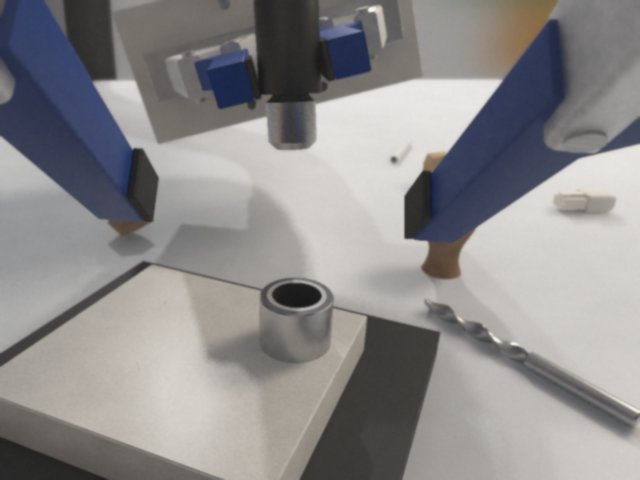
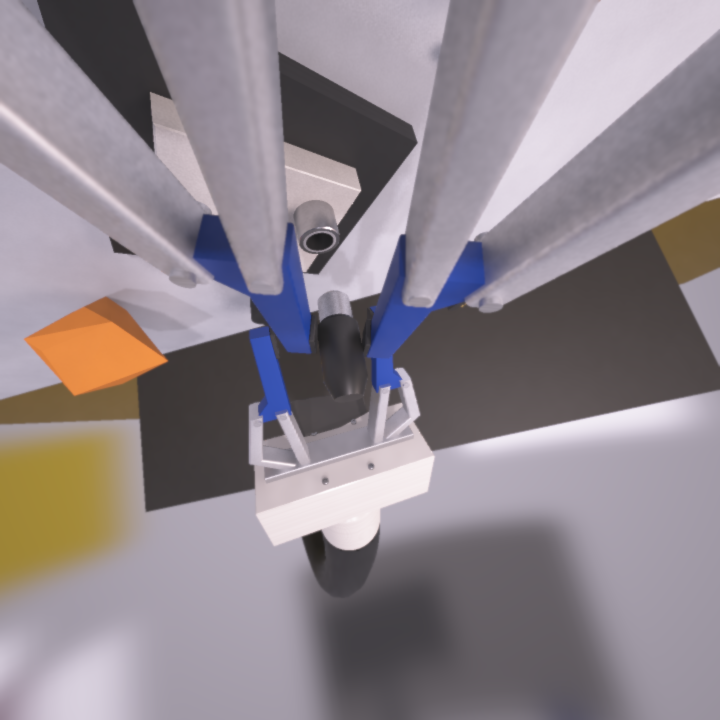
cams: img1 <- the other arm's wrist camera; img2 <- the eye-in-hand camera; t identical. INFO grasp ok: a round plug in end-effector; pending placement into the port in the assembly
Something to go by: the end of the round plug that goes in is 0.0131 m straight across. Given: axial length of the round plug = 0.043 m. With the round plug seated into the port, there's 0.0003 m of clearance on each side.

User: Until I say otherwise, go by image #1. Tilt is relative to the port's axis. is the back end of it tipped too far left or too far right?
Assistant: left
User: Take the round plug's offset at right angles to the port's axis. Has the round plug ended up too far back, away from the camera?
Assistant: Yes
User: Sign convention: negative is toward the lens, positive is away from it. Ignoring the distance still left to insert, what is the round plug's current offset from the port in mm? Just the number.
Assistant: 14.7
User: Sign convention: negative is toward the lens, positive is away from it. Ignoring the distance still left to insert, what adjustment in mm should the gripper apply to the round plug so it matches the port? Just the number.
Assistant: -14.7
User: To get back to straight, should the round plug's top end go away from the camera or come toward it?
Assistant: Toward
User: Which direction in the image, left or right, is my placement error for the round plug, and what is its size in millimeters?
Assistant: Left, 2.4 mm
